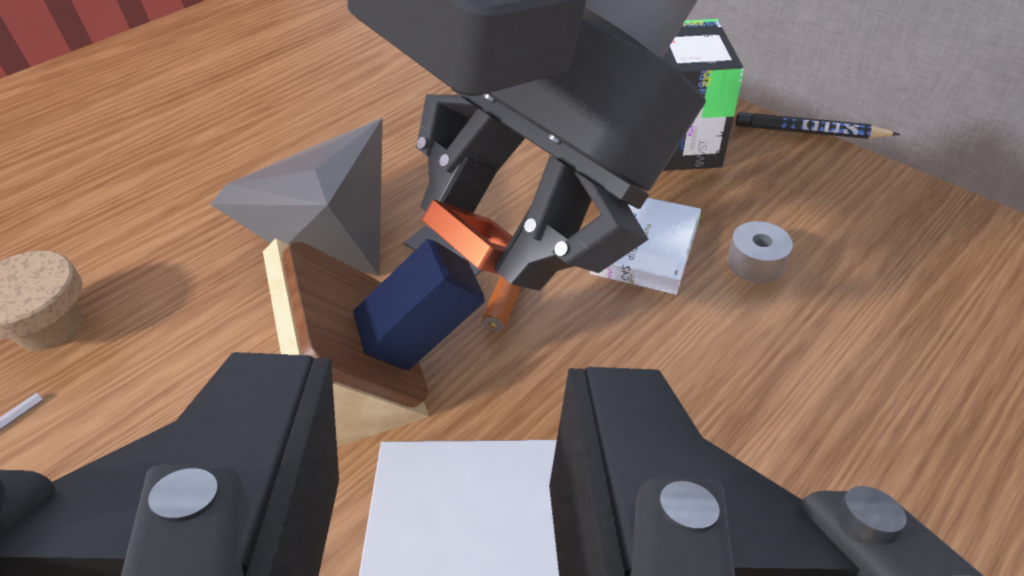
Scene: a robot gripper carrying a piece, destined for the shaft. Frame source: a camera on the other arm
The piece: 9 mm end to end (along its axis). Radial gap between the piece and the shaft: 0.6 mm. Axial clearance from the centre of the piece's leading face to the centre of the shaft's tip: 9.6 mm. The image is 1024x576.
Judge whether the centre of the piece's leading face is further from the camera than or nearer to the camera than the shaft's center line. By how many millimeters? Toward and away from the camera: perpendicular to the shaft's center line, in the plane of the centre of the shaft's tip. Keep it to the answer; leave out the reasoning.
0.9 mm further
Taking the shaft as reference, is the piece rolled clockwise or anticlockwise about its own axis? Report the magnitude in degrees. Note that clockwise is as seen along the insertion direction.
12° anticlockwise
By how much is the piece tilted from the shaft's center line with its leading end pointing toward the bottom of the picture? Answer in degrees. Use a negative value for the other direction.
16
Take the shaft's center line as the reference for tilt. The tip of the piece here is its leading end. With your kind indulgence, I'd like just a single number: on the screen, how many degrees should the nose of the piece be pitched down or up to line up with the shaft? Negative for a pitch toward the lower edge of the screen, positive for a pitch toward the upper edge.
+16°
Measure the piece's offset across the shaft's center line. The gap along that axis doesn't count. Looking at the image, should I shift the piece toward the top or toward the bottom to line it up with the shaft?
Shift it toward the top of the image.
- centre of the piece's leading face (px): (479,251)
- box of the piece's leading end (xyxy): [419, 218, 537, 284]
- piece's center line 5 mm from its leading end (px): (486,240)
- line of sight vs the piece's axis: 78°
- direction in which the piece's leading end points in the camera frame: [-0.51, 0.83, 0.23]
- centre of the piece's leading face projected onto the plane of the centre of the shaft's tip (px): (461,268)
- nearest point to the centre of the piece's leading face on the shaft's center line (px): (477,250)
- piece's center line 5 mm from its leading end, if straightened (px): (489,243)
